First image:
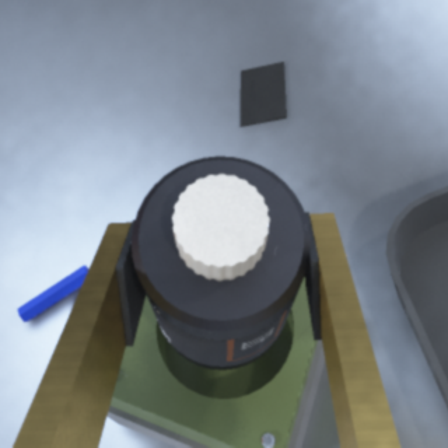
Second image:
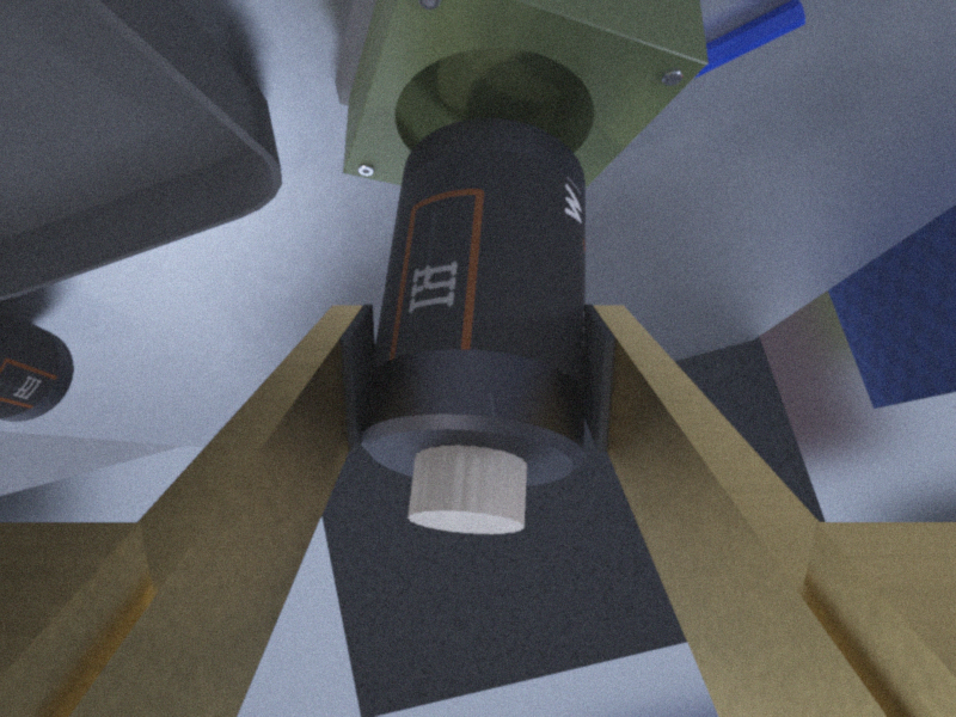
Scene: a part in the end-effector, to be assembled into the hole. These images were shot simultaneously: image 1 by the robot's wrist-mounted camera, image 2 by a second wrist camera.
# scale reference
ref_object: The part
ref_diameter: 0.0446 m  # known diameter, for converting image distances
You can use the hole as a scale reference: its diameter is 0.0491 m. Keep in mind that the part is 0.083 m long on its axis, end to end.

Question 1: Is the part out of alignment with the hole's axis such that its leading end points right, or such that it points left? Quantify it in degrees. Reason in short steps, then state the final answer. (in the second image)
Leading end at (494, 181)
50 mm back along its center line: (479, 364)
If it were straight, that would be at (495, 375)
The difference has a component of 15.9 px left
At about 4.57 px/mm, that's 15.9 / 4.57 = 3.5 mm
Its rear end leans asin(3.5 / 50) = 4° that way, so its leading end points right
Answer: 4° right
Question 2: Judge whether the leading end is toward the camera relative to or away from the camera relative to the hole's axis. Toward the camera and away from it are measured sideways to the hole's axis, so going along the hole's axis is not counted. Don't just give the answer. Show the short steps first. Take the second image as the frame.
The second image: leading end at (494, 181), hole at (494, 124)
The first image: leading end at (221, 301), hole at (224, 324)
Let g be the gap along the axis, d the offset away from the second image's camera, and s the offset to the right in the second image
s ≈ -0.1 mm
In the second image it looks 13.2 mm out along the axis: 0.79 g + 0.62 d = 13.2
In the first image it looks 7.8 mm out along the axis: 0.31 g + 0.94 d + 0.17 s = 7.8
Solving: g = 13.7 mm, d = 3.8 mm
Answer: away
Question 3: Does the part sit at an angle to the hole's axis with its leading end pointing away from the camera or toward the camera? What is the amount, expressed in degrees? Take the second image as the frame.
7° away
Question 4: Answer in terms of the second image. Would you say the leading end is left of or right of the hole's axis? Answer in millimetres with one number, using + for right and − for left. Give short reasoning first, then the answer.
Leading end at (494, 181), hole at (494, 124)
Gap along the axis ≈ 13.9 mm
Pushed straight in, it lands at (493, 133)
Its miss has a component of 0.4 px left
Scale that way ≈ 3.98 px/mm
Offset = 0.4 / 3.98 = 0.1 mm
Answer: -0.1
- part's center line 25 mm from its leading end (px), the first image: (221, 282)
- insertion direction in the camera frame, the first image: [0.09, 0.59, 0.80]
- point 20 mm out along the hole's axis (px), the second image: (494, 194)
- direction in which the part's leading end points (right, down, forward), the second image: [0.08, -0.90, 0.42]
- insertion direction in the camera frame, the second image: [0.00, -0.95, 0.31]
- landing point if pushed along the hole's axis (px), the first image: (224, 314)
